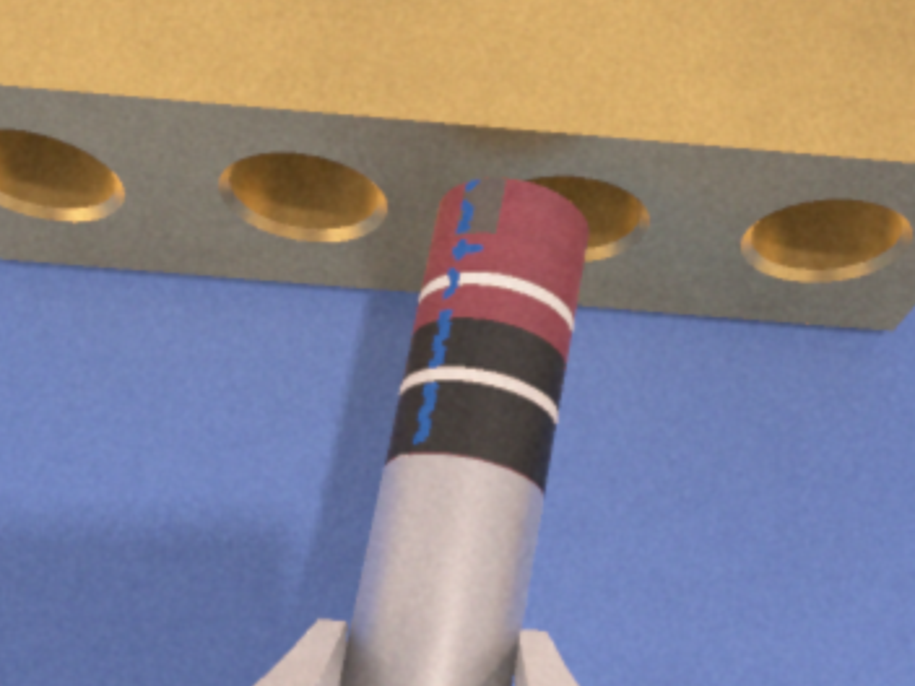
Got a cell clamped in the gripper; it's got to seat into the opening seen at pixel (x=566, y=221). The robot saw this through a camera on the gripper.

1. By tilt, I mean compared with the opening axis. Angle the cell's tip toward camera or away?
toward
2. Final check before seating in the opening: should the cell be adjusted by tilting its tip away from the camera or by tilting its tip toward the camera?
It should be adjusted by tilting its tip 2° toward the camera.
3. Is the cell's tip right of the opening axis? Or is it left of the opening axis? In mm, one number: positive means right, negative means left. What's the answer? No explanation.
-6.5
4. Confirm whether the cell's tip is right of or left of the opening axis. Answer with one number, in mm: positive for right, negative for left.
-6.5
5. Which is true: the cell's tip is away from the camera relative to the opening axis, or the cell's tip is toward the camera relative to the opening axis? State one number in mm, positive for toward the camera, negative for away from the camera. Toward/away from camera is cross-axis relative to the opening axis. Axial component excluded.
+12.3
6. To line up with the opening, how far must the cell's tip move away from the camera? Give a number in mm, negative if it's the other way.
+12.3
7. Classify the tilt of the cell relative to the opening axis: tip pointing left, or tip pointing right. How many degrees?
right, 6°
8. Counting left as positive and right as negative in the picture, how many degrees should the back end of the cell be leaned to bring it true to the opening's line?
-6°
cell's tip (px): [513, 221]
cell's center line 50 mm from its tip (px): [438, 619]
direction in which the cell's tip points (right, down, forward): [0.17, -0.95, 0.27]
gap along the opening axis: 7.4 mm
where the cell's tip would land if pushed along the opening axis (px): [517, 166]
